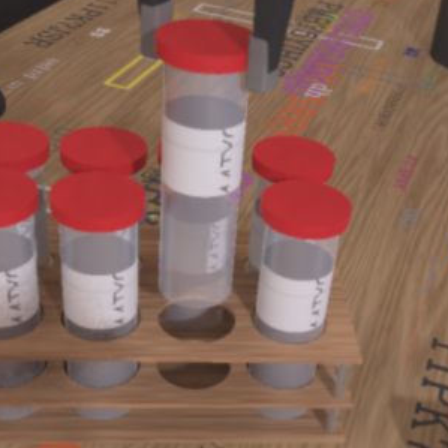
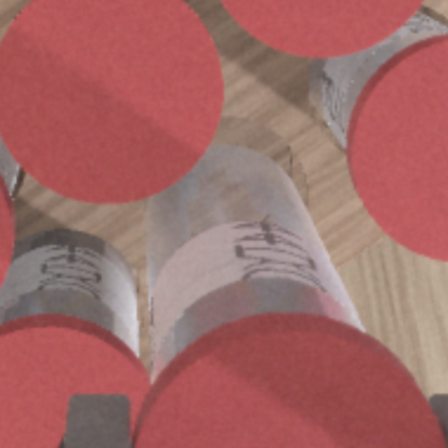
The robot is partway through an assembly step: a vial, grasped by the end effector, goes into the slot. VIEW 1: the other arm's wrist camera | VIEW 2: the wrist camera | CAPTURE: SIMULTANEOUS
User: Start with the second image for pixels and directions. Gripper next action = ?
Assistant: Shift the vial 1.4 mm to the right. Then push it straight in.
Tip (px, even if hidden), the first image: (195, 288)
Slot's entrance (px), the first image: (196, 318)
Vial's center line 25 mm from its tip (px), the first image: (198, 232)
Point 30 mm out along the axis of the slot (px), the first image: (200, 253)
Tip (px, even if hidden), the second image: (223, 220)
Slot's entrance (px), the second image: (225, 197)
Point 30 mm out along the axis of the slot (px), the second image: (239, 246)
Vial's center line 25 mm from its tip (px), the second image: (235, 265)
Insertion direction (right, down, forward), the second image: [-0.01, -0.18, 0.98]
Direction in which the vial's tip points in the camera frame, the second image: [0.00, -0.18, 0.98]
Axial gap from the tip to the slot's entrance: 13.7 mm
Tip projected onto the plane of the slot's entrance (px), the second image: (218, 199)
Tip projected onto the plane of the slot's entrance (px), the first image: (193, 317)
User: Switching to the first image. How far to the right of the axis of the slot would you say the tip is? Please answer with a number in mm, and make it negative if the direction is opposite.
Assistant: -1.3
